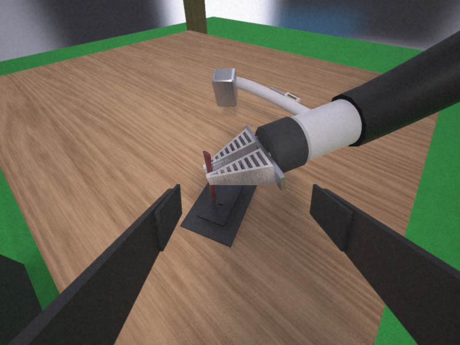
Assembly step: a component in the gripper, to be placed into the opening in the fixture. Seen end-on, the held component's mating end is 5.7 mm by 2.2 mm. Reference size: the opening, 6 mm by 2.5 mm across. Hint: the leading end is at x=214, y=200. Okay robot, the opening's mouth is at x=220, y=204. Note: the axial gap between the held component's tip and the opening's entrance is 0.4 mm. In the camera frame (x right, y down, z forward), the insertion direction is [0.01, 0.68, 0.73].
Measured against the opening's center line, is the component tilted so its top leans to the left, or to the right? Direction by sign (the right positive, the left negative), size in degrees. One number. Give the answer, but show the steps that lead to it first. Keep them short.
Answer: Leading end at x=214, y=200
50 mm back along its center line: x=210, y=175
If it were straight, that would be at x=211, y=175
The difference has a component of 1.1 px to the left
At about 0.89 px/mm, that's 1.1 / 0.89 = 1.2 mm
Its top leans asin(1.2 / 50) = 1° that way, so its leading end points to the right
Answer: -1
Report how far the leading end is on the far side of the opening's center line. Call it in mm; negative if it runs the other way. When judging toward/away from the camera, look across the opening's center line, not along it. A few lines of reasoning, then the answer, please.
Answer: Leading end at x=214, y=200, opening at x=220, y=204
Gap along the axis ≈ 0.4 mm
Pushed straight in, it lands at x=214, y=201
Its miss has a component of 4.3 px further from the camera
Scale that way ≈ 0.64 px/mm
Offset = 4.3 / 0.64 = 6.7 mm
Answer: 6.7
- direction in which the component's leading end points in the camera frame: [0.03, 0.69, 0.73]
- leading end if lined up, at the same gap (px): x=220, y=204
